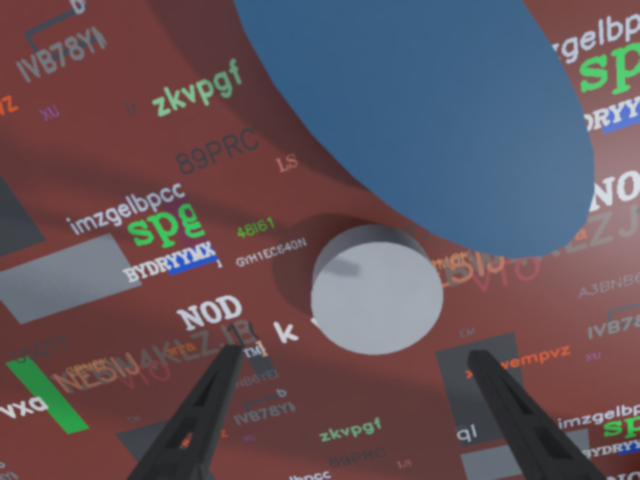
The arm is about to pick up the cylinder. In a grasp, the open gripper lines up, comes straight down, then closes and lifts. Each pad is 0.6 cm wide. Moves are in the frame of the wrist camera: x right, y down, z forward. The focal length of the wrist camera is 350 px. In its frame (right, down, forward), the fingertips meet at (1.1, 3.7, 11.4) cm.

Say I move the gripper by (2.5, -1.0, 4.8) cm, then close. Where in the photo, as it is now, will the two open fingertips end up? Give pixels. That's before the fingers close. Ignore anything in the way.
(319, 296) and (478, 299)

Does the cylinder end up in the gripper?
No.

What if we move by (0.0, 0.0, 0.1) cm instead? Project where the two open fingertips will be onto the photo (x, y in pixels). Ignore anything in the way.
(244, 351) and (467, 355)

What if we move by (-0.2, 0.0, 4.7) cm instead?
(261, 319) and (420, 322)

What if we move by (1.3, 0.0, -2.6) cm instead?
(273, 384) and (564, 391)

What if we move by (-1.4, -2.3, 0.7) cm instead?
(208, 280) and (419, 284)

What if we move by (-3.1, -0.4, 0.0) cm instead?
(149, 338) and (372, 343)

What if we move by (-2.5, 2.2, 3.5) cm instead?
(202, 377) and (373, 381)

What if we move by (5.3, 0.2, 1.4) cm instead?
(395, 345) and (596, 350)
